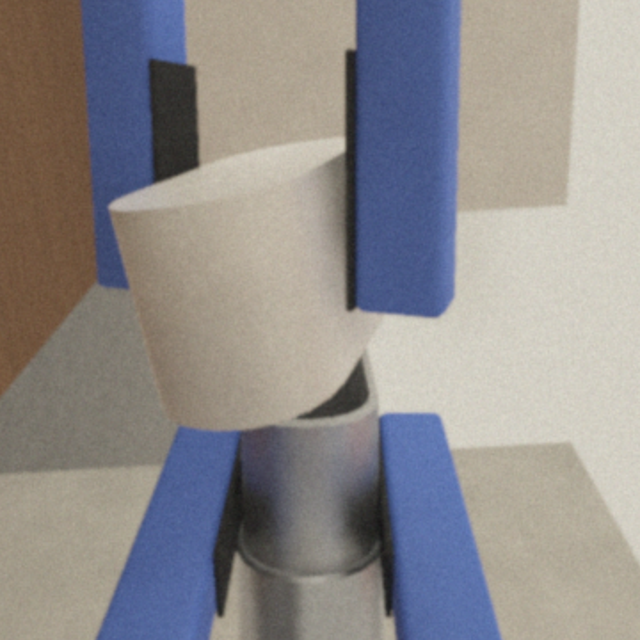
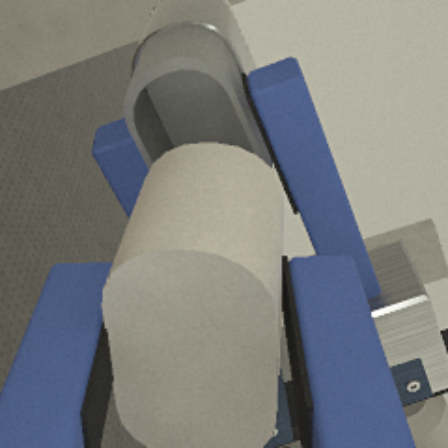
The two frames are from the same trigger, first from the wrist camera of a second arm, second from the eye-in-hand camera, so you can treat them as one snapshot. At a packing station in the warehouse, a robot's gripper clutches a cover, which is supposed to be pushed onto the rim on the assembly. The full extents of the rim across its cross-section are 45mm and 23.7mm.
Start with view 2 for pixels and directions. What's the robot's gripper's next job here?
Tilt the cover's tail end 7 degrees to the right and 9 degrees toward the viewer, pivoting on its leading end. Twist it 22 degrees anticlockwise, as seen from its tail end. Shift the cover 3.2 mm to the left and 14.8 mm toward the viewer. Then guide it straight on.
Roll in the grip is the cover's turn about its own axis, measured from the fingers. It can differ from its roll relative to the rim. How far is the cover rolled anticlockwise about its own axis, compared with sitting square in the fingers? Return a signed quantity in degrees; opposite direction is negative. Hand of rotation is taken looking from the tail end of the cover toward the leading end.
1
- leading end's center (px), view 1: [288, 345]
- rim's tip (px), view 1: [309, 371]
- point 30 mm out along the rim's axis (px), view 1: [307, 213]
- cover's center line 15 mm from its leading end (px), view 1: [270, 258]
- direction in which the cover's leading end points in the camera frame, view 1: [0.17, 0.96, 0.23]
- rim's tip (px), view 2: [202, 155]
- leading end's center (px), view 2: [215, 244]
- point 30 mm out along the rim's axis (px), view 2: [198, 232]
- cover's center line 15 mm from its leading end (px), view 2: [204, 299]
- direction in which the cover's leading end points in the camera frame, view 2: [0.10, -0.43, 0.90]
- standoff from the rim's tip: 10.4 mm
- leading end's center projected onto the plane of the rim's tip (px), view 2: [215, 217]
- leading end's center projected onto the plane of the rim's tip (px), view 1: [289, 405]
